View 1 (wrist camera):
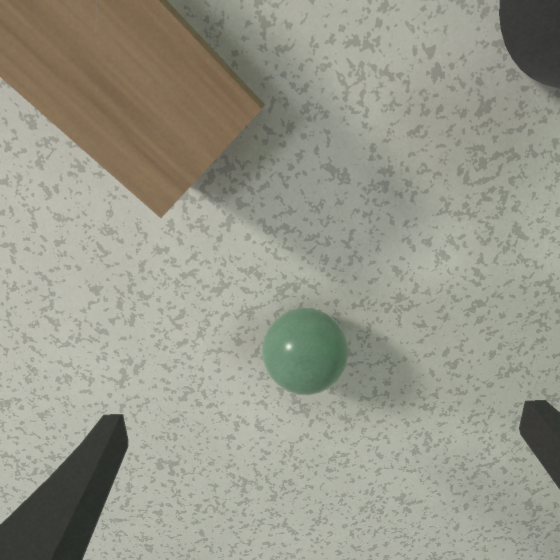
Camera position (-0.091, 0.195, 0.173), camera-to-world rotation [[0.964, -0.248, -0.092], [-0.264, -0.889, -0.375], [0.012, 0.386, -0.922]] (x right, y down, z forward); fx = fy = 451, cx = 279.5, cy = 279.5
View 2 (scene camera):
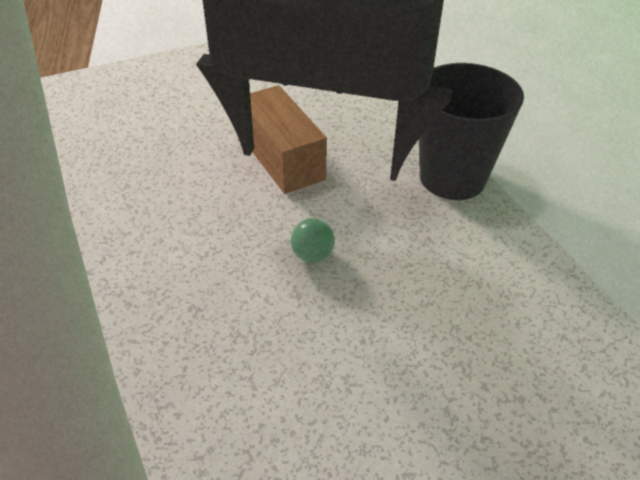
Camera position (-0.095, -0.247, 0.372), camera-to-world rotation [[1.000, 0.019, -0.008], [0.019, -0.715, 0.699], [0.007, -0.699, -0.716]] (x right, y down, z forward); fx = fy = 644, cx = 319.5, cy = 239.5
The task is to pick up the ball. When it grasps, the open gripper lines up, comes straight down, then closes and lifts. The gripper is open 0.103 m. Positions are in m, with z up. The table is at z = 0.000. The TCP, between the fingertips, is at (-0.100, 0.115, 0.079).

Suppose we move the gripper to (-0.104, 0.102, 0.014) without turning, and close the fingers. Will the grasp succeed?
Yes.

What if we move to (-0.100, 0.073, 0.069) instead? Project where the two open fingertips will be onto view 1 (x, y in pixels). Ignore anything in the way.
(188, 507) and (513, 496)
